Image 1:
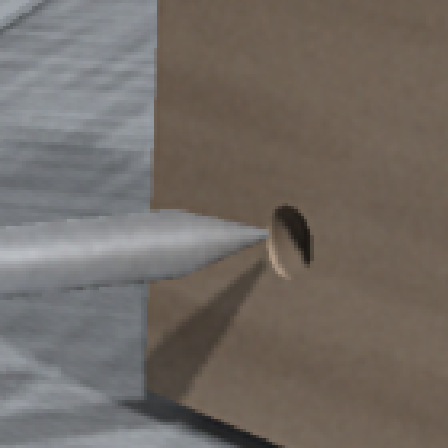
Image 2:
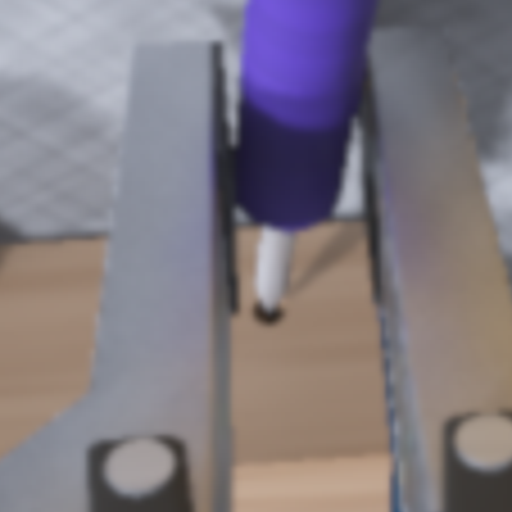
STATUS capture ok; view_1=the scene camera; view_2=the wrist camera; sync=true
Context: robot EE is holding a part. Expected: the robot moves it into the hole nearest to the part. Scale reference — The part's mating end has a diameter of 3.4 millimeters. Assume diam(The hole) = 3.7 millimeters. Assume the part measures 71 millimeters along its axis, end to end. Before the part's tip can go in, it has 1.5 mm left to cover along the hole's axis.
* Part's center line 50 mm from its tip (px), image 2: [308, 28]
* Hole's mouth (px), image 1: [289, 242]
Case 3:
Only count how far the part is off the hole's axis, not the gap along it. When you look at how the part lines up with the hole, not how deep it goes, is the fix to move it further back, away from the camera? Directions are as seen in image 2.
Yes
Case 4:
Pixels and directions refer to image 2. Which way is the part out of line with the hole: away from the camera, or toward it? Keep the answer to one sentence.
It is out of line toward the camera.
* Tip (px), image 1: [265, 234]
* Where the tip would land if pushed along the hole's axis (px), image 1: [289, 230]
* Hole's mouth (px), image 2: [269, 310]
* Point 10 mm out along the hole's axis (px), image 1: [122, 269]
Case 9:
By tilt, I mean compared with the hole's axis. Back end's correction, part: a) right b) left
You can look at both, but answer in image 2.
b
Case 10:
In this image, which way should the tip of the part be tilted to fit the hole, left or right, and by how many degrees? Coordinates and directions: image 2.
Right, 6 degrees
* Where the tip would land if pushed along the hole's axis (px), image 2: [270, 315]
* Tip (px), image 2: [269, 308]
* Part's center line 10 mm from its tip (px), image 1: [85, 253]
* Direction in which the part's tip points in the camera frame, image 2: [-0.12, 0.57, 0.81]
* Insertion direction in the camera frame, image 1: [0.86, -0.17, 0.48]
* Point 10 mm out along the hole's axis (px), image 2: [265, 263]
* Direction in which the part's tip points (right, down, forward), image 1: [0.91, -0.13, 0.39]
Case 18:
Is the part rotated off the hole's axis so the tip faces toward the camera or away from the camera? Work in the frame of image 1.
Toward
